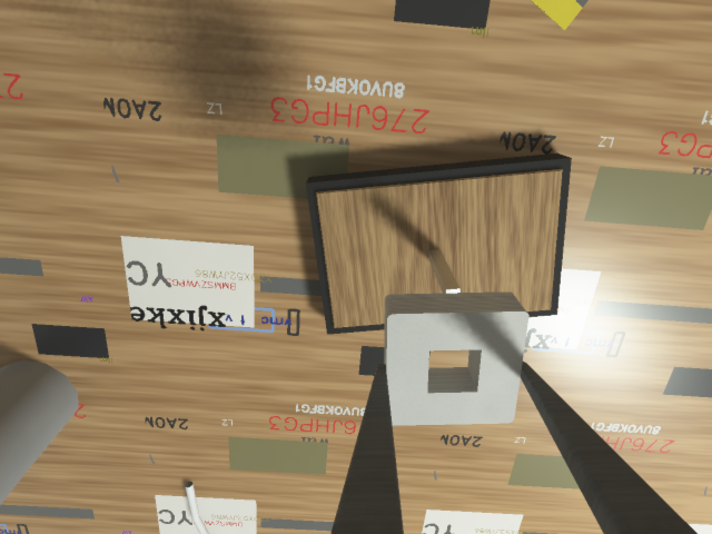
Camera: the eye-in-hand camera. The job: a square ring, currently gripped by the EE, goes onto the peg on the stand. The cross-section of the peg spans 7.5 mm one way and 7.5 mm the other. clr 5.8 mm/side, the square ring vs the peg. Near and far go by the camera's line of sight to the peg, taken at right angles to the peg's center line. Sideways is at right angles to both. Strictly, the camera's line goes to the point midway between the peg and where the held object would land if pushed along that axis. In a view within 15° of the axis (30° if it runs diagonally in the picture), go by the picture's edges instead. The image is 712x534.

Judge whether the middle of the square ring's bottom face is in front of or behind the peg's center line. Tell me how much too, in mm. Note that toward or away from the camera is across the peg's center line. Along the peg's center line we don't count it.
12.0 mm in front
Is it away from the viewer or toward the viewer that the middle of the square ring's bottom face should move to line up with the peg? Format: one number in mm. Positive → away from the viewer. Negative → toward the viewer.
12.0
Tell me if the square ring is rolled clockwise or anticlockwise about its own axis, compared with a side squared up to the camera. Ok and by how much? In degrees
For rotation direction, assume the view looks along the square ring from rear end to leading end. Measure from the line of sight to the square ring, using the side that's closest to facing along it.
19 deg clockwise
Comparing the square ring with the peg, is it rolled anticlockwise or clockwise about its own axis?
clockwise
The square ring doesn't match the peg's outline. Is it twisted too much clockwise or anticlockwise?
clockwise
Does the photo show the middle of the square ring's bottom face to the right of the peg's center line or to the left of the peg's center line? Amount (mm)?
12.0 mm left
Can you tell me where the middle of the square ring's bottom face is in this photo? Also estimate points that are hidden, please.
(445, 348)
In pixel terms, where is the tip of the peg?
(453, 295)
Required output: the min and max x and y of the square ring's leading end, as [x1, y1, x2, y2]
[384, 291, 514, 399]
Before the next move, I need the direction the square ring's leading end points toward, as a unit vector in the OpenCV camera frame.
[-0.01, -0.38, 0.93]
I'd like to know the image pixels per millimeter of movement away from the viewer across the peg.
1.6
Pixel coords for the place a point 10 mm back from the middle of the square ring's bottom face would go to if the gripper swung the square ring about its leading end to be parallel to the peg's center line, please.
(450, 362)
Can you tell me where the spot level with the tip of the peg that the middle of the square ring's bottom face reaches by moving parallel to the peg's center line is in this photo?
(424, 285)
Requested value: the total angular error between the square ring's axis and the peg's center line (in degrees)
0
